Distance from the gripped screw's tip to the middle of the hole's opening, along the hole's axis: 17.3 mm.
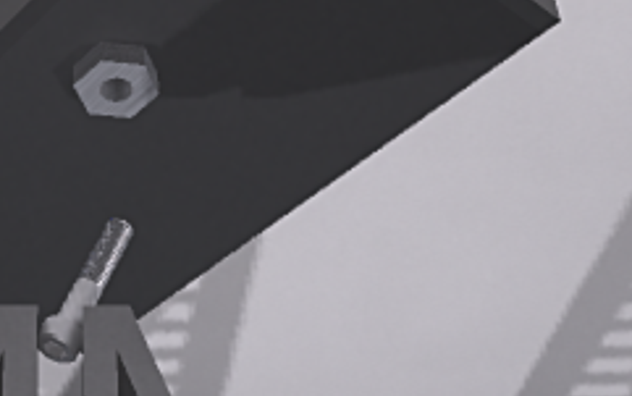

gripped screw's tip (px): (120, 227)
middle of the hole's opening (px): (116, 89)
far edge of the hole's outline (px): (116, 101)
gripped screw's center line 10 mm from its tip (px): (84, 295)
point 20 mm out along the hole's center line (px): (120, 227)
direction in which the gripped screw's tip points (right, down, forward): [0.40, -0.74, 0.55]
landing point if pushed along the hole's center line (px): (117, 110)

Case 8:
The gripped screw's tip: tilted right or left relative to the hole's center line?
right

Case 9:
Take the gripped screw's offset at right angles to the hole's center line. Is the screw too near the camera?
No

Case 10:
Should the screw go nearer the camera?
Yes
